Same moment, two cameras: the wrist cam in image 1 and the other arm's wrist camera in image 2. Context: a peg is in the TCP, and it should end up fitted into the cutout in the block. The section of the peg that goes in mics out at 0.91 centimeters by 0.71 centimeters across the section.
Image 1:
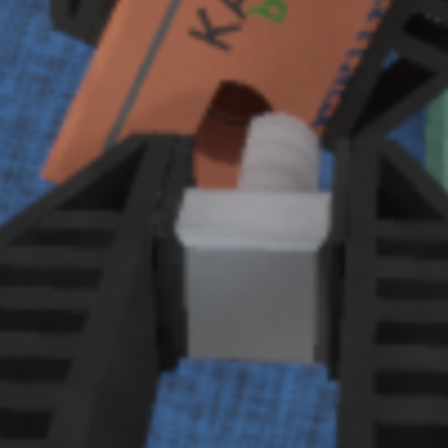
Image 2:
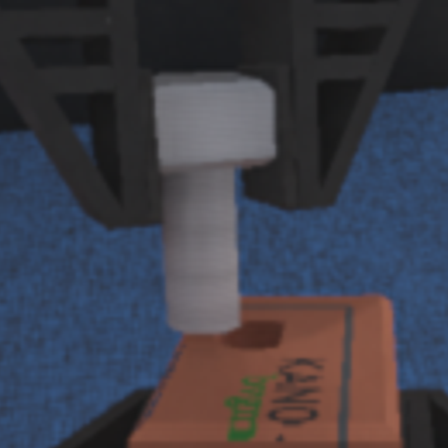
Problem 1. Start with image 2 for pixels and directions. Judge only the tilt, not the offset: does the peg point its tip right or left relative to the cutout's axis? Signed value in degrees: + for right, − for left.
0
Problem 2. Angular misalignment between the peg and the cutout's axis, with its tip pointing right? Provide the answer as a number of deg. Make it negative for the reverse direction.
0
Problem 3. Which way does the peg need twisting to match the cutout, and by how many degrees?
Clockwise, 25°
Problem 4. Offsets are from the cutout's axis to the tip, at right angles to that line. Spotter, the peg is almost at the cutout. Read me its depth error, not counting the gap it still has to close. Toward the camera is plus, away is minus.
-1.0 mm
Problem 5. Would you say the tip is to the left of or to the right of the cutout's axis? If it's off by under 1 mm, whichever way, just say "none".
Left
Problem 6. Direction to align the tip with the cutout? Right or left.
Right
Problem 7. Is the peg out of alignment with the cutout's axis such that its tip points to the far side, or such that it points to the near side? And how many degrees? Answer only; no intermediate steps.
0°
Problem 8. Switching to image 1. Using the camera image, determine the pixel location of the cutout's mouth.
(229, 123)
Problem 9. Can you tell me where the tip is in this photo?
(276, 153)
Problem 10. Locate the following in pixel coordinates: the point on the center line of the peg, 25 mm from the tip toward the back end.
(253, 289)
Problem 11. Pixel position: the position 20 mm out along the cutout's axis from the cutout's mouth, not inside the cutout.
(204, 222)
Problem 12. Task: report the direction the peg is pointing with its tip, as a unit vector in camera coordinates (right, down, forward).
[0.04, -0.33, 0.94]
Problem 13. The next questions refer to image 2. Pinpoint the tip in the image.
(208, 321)
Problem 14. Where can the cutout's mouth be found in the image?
(257, 334)
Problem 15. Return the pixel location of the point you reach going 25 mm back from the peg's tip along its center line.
(197, 100)
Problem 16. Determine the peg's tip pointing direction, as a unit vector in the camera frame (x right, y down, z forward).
[0.01, 0.96, 0.26]
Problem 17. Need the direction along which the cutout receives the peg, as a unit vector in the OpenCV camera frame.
[0.01, 0.96, 0.26]
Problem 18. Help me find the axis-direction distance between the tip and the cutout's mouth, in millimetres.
1.5 mm
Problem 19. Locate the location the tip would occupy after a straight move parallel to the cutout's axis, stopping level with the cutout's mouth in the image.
(208, 333)
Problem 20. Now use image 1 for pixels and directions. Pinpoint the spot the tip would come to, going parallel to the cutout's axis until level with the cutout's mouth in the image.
(277, 146)
